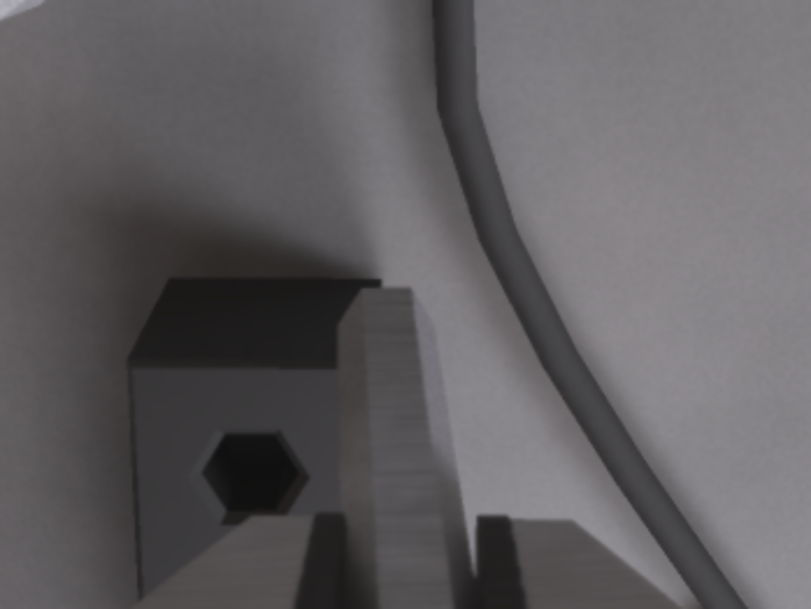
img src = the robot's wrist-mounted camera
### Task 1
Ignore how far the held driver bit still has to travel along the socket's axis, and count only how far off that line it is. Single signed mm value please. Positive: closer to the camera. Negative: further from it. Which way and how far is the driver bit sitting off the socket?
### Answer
17.6
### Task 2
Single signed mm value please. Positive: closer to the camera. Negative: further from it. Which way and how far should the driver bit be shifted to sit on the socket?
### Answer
-17.6
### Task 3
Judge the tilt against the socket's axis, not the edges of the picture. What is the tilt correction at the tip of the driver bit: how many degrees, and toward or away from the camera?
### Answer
8° away from the camera
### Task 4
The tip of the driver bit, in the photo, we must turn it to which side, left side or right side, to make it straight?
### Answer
right
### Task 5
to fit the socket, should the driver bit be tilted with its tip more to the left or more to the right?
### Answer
right
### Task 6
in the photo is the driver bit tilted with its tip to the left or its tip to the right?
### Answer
left
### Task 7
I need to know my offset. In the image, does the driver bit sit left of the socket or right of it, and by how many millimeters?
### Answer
Right of it, 10.9 mm
